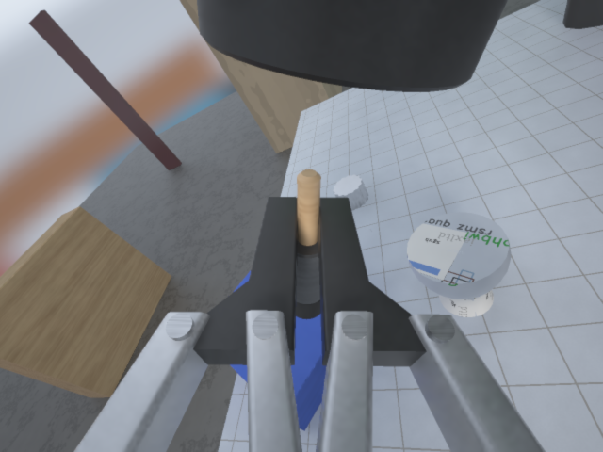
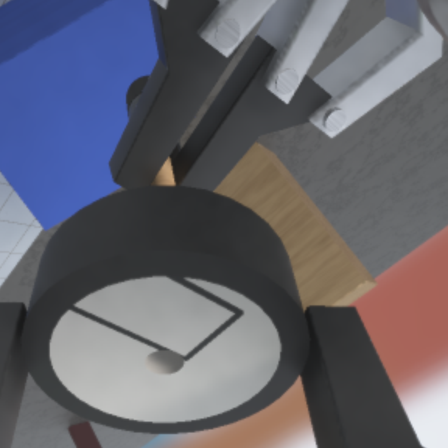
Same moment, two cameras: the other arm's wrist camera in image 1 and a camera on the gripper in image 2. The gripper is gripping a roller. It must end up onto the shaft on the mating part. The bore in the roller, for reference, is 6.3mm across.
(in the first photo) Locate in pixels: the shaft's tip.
(309,173)
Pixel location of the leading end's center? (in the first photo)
(335,50)
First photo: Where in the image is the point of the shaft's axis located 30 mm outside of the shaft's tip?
(312,10)
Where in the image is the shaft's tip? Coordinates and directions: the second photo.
(167,217)
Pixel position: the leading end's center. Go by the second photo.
(164,294)
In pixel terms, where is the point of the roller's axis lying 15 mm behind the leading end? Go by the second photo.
(164,359)
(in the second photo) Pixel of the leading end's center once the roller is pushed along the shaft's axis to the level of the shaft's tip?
(152,209)
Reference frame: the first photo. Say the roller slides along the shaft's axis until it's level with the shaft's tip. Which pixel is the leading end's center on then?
(327,173)
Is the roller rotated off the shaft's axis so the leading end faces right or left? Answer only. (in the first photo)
left
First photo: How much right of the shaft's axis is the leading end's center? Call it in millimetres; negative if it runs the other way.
4
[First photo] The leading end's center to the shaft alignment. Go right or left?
left
